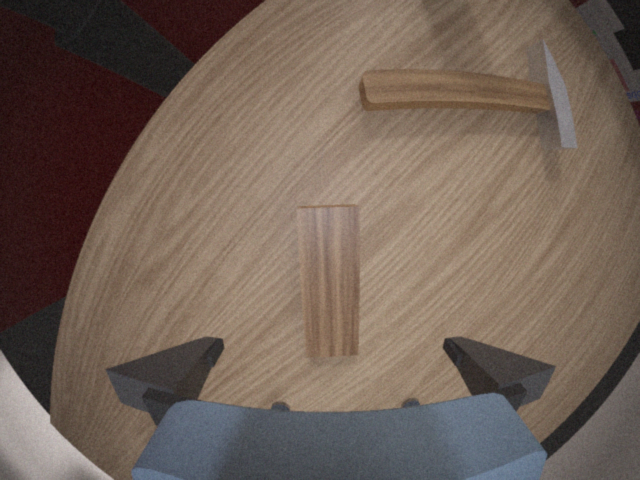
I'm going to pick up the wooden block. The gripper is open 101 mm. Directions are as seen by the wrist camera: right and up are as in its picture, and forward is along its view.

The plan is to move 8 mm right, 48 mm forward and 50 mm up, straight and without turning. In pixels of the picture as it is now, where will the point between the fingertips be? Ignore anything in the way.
(344, 235)

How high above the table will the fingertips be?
38 mm

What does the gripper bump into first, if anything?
Nothing
